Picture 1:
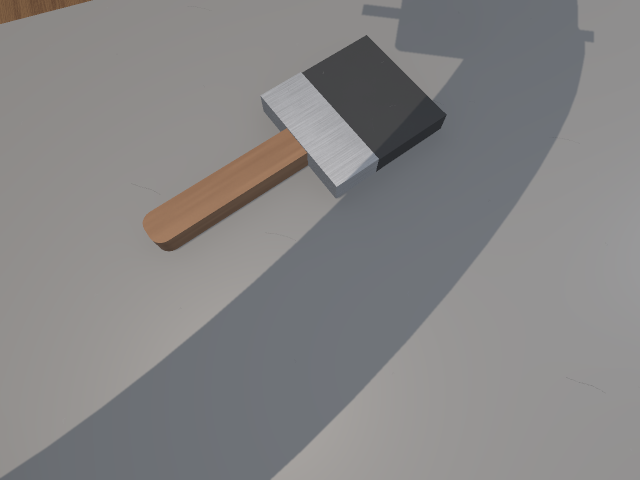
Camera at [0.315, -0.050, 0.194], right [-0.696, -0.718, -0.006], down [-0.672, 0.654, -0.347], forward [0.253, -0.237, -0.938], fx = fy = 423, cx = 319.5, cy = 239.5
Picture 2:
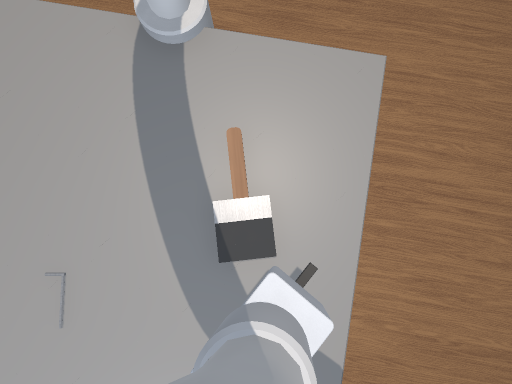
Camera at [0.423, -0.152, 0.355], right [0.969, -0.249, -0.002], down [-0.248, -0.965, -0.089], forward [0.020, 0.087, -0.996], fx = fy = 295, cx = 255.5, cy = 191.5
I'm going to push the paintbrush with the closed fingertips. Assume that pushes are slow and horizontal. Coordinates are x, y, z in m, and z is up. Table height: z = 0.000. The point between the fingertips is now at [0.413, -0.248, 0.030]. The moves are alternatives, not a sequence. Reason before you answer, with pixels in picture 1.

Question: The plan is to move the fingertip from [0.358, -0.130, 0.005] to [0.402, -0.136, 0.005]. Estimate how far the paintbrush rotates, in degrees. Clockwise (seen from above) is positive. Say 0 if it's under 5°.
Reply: Center of mass: [315, 135]
Path: [378, 208] to [325, 146]
Looking along the push, its line passes 0.001 m right of the center of mass.
That leaves almost no lever to turn it.
Answer: 0

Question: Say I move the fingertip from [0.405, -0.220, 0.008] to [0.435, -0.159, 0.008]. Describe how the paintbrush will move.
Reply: Center of mass: [315, 135]
Path: [427, 49] to [313, 79]
Looking along the push, its line passes 0.034 m right of the center of mass.
Pushing on the right turns it counterclockwise.
Answer: It slides, and turns counterclockwise by about 25° (seen from above).

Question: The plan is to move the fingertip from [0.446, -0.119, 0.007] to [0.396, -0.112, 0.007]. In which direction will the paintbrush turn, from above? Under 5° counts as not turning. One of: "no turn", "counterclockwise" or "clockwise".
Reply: Center of mass: [315, 135]
Path: [245, 112] to [300, 180]
Looking along the push, its line passes 0.021 m right of the center of mass.
Pushing on the right turns it counterclockwise.
Answer: counterclockwise

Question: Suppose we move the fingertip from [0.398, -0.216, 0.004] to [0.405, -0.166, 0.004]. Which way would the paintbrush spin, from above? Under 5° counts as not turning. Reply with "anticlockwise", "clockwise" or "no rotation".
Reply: Center of mass: [315, 135]
Path: [432, 65] to [361, 109]
The line of the push goes through the center of mass.
That leaves almost no lever to turn it.
Answer: no rotation
